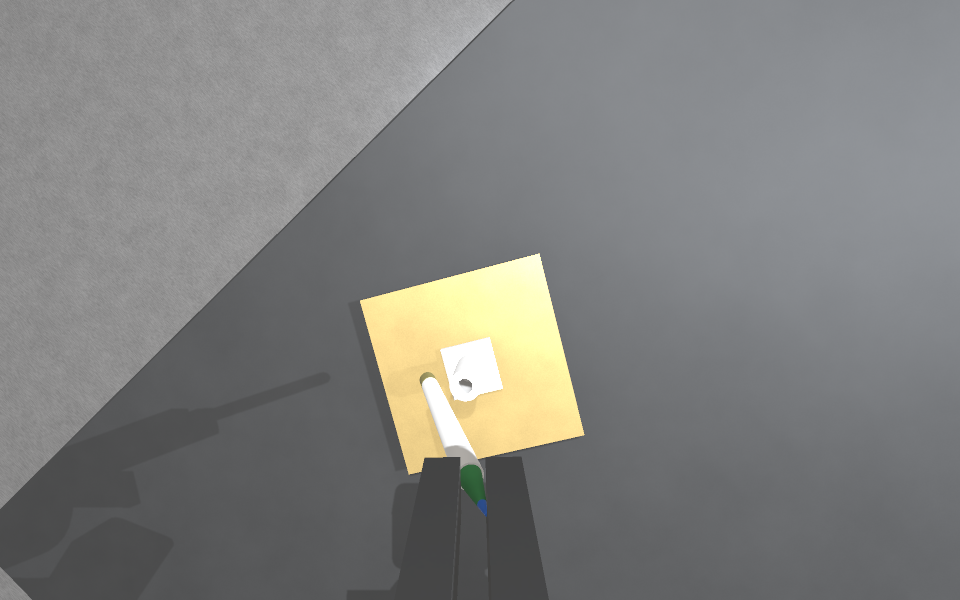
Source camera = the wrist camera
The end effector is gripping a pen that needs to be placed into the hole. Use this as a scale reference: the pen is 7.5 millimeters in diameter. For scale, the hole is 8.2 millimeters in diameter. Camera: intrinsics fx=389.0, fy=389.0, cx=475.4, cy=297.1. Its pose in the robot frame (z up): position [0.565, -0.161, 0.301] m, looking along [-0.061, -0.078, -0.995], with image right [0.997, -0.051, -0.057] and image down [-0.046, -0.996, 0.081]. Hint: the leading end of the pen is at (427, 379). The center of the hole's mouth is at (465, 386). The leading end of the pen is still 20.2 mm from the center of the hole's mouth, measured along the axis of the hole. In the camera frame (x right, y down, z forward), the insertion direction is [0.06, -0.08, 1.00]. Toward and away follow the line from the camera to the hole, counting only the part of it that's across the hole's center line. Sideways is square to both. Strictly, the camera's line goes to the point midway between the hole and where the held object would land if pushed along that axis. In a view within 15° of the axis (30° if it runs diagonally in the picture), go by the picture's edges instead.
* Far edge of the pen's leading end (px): (425, 384)
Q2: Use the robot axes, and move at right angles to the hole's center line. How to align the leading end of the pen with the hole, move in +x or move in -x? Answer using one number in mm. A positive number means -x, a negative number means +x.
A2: -16.0
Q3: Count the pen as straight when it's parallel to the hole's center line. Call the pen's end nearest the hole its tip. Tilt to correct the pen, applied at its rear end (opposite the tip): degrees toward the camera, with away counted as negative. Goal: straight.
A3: -7.4°
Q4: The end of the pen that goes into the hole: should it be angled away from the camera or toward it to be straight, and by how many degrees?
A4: Toward the camera, 7.4°
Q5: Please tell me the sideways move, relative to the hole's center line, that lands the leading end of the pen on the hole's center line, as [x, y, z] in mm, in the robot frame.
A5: [16.0, -10.3, 0.0]
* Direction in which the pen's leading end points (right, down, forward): [-0.24, -0.07, 0.97]
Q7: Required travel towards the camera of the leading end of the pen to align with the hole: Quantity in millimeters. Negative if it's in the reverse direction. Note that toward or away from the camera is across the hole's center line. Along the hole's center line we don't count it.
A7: -2.2
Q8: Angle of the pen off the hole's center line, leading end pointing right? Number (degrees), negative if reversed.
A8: -15.7
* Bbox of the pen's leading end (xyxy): [421, 373, 432, 384]
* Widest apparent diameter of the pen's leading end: 12 px
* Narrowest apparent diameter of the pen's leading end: 11 px
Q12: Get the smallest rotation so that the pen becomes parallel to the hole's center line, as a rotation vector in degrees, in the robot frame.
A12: [-1, -17, 0]
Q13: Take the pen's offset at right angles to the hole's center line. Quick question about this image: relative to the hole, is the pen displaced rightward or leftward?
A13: It's displaced leftward.
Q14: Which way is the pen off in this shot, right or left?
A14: It's off to the left.
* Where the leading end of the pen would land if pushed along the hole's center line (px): (434, 368)
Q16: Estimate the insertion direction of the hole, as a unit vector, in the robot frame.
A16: [0.00, 0.00, -1.00]
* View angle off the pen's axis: 17.3 degrees
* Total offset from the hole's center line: 19.0 mm
